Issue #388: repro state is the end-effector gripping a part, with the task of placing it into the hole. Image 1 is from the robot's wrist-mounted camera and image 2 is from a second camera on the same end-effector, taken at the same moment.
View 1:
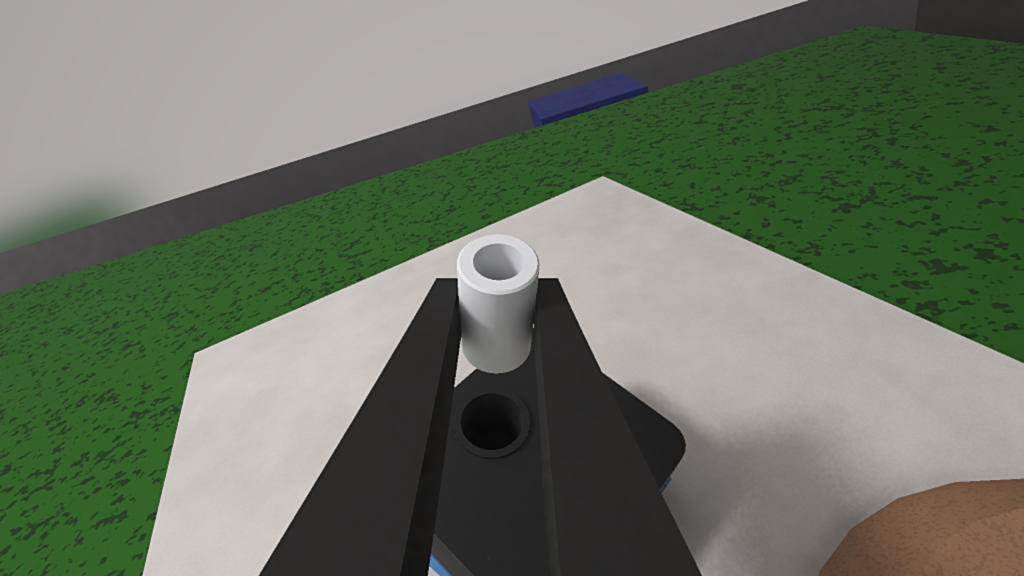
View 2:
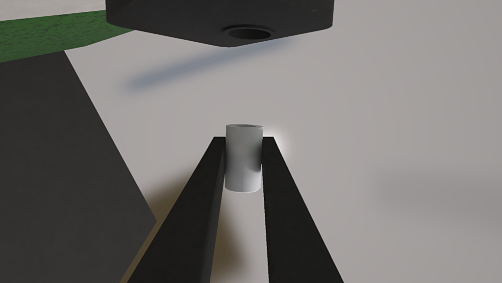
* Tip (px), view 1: (496, 343)
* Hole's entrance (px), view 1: (491, 420)
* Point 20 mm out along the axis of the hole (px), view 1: (492, 385)
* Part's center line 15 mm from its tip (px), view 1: (497, 304)
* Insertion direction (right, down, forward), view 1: [-0.04, 0.67, 0.75]
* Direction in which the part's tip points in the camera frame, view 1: [-0.04, 0.66, 0.75]
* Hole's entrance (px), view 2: (249, 34)
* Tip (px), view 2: (244, 125)
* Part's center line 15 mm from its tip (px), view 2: (243, 158)
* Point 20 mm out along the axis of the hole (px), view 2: (247, 82)
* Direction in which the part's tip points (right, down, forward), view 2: [0.04, -0.99, -0.15]
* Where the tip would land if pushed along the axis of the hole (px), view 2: (247, 34)
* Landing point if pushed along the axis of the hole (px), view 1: (494, 420)
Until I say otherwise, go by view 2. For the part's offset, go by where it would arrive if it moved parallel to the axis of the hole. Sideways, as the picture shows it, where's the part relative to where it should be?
Too far left
